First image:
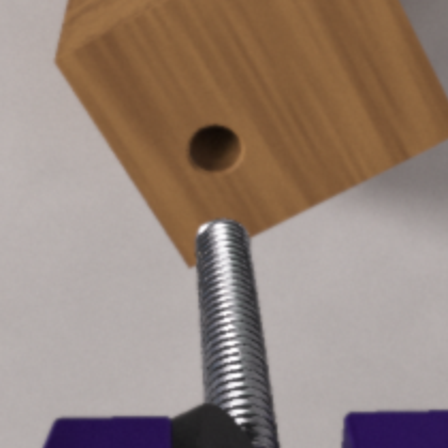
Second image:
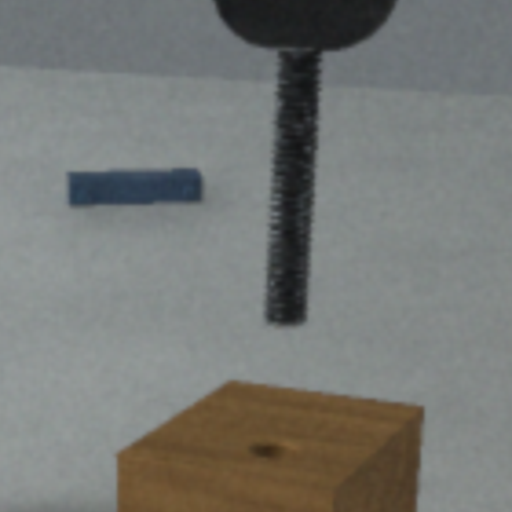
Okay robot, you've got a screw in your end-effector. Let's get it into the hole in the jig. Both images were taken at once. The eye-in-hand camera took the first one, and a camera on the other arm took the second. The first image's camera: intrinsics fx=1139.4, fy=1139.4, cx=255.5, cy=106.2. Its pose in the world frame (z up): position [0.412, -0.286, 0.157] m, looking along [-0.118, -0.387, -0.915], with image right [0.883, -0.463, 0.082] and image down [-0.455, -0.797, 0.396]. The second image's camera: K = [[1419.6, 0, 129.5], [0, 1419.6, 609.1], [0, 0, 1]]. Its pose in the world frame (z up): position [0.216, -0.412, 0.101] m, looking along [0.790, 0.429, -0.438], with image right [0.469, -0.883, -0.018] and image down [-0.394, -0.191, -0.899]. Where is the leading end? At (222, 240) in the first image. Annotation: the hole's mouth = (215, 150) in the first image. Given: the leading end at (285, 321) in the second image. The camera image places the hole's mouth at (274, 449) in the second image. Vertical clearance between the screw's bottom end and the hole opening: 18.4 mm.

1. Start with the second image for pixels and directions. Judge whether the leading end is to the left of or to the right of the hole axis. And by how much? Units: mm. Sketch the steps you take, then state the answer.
Leading end at (285, 321), hole at (274, 449)
Gap along the axis ≈ 18.4 mm
Pushed straight in, it lands at (281, 453)
Its miss has a component of 7.2 px to the right
Scale that way ≈ 7.29 px/mm
Offset = 7.2 / 7.29 = 1.0 mm
Final answer: 1.0 mm right
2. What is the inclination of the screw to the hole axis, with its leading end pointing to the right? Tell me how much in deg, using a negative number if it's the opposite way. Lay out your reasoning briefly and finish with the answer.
Leading end at (285, 321)
30 mm back along its center line: (298, 80)
If it were straight, that would be at (292, 79)
The difference has a component of 6.1 px to the right
At about 8.23 px/mm, that's 6.1 / 8.23 = 0.7 mm
Its tail end leans asin(0.7 / 30) = 1° that way, so its leading end points to the left
Final answer: -1
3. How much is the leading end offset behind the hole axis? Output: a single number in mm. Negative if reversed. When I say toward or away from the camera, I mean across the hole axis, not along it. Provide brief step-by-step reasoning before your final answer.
The second image: leading end at (285, 321), hole at (274, 449)
The first image: leading end at (222, 240), hole at (215, 150)
Let g be the gap along the axis, d the offset away from the second image's camera, and s the offset to the right in the second image
s ≈ 1.0 mm
In the second image it looks 16.8 mm out along the axis: 0.94 g + 0.33 d = 16.8
In the first image it looks 9.6 mm out along the axis: 0.43 g - 0.63 d + 0.64 s = 9.6
Solving: g = 18.4 mm, d = -1.6 mm
Final answer: -1.6
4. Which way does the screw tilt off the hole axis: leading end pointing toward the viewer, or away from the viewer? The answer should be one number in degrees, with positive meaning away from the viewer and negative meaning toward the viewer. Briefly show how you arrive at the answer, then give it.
If it were straight, the screw would be seen about 75° from end-on
It's seen about 74° from end-on
Its tail end leans 75 - 74 = 1° toward the viewer, so its leading end points away from the viewer
Final answer: +1
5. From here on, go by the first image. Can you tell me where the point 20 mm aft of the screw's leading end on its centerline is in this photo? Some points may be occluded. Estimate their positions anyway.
(234, 360)
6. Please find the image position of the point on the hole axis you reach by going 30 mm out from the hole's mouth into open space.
(231, 285)
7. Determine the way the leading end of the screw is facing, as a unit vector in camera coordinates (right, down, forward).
[-0.08, -0.43, 0.90]
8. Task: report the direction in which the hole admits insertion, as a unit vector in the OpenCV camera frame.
[-0.08, -0.40, 0.91]
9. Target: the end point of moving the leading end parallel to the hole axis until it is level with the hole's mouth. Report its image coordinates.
(213, 163)
